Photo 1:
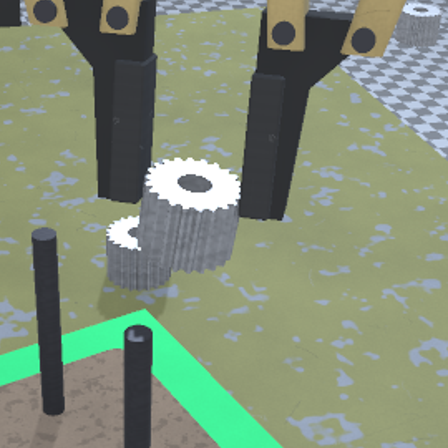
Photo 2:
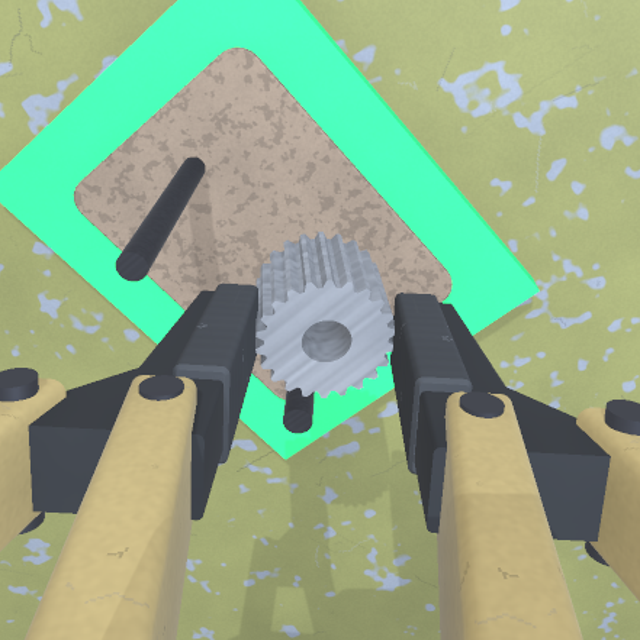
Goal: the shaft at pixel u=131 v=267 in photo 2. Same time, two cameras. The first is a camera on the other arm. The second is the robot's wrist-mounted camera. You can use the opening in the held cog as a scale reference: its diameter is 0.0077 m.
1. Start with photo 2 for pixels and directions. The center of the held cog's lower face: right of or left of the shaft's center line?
right
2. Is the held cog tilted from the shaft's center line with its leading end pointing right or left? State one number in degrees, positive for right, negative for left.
-6.8
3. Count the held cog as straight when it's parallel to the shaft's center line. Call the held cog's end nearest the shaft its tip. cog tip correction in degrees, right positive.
6.8
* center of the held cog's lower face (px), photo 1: (184, 245)
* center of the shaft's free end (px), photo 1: (44, 233)
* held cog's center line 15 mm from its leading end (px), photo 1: (194, 187)
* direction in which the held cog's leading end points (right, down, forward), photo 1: [-0.12, 0.78, 0.62]
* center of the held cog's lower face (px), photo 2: (318, 287)
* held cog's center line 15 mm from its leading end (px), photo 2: (326, 337)
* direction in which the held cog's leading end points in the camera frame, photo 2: [-0.09, -0.41, 0.91]
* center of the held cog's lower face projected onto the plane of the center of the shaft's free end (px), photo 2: (319, 280)
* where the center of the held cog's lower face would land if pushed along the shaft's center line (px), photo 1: (183, 254)
